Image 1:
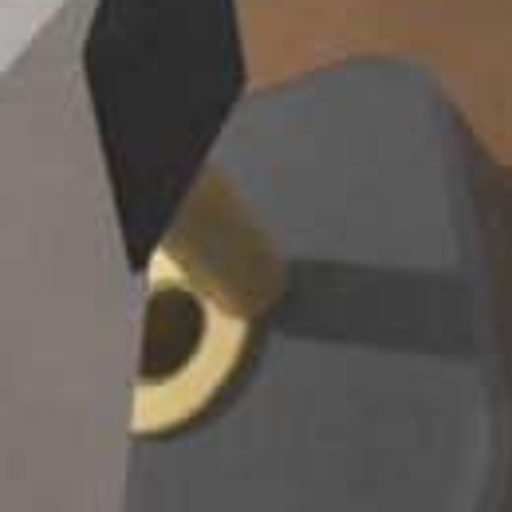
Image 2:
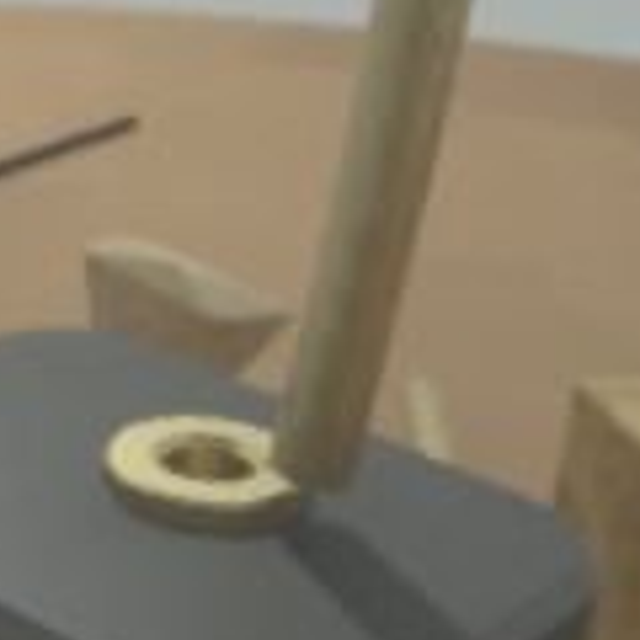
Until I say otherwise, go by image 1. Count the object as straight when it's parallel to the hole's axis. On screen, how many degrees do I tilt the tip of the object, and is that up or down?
7°, up
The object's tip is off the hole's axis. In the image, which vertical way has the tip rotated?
Down
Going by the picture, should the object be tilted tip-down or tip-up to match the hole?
tip-up
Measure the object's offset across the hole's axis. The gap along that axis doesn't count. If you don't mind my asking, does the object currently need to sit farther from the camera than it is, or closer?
farther
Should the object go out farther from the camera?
Yes
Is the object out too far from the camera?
No
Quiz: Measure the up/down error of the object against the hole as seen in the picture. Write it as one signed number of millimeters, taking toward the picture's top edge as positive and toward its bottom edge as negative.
+6.3 mm
